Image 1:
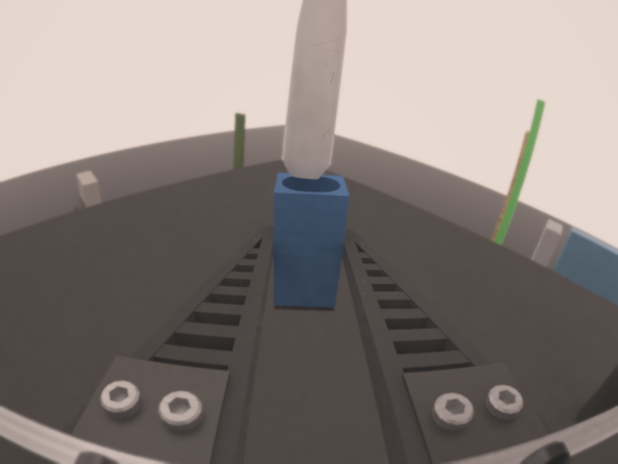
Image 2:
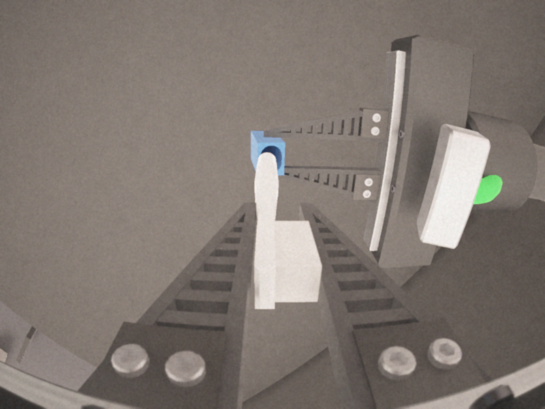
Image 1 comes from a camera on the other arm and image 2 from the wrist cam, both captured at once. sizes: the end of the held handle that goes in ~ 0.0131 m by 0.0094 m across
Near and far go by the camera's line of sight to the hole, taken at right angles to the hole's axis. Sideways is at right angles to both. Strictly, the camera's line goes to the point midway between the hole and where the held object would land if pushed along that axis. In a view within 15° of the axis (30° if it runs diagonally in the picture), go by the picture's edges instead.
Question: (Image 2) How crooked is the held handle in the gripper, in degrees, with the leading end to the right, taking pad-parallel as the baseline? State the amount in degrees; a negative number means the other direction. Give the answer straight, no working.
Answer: 0.0
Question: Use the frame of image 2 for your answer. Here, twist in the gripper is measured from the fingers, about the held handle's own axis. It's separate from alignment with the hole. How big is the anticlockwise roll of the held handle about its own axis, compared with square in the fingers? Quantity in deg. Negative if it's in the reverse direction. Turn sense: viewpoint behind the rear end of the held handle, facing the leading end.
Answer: 0.0
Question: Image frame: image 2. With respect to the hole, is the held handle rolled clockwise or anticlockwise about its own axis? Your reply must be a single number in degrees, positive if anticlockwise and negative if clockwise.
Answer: 0.0
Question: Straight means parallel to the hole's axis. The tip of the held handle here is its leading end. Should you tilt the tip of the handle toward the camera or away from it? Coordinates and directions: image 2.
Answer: toward
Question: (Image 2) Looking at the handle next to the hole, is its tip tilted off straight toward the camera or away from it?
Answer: Its tip is tilted off away from the camera.
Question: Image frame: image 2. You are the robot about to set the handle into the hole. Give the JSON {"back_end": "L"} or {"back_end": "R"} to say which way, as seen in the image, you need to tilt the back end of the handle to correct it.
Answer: {"back_end": "R"}
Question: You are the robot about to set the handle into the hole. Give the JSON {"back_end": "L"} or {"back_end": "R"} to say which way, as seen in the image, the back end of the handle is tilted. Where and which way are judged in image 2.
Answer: {"back_end": "L"}
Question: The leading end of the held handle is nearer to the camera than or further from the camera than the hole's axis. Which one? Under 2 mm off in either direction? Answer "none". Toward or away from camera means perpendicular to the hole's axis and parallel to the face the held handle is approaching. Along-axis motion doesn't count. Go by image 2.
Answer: none
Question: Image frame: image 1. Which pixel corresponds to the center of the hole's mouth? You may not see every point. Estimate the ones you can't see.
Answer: [311, 183]
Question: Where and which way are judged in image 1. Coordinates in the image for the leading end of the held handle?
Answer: [304, 176]
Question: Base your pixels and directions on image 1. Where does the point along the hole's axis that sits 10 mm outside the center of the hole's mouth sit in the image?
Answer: [313, 146]
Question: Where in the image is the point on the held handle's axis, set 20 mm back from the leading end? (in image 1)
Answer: [313, 101]
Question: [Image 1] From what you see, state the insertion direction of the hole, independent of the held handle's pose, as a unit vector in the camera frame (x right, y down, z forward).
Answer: [-0.06, 0.87, 0.49]
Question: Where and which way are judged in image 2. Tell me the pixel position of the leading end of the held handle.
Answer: [266, 163]
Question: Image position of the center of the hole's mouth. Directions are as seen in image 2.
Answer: [271, 159]
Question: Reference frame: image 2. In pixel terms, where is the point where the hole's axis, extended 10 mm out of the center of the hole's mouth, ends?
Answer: [274, 164]
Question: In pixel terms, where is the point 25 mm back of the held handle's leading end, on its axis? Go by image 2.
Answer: [266, 176]
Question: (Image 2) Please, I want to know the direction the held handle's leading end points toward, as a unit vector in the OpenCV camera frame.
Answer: [-0.01, -0.37, 0.93]
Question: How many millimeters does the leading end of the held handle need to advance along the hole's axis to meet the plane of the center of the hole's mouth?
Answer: 1.0 mm
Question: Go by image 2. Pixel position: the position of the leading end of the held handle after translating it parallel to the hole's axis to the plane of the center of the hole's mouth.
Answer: [266, 162]
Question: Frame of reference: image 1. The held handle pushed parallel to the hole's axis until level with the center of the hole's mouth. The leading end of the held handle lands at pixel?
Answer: [304, 179]
